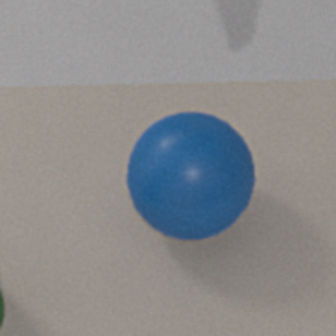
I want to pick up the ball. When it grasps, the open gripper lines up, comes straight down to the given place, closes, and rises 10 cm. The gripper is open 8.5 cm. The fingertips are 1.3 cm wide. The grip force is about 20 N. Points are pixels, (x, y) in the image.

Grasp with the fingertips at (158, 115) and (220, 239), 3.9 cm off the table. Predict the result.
It's held firmly, and lifts cleanly.
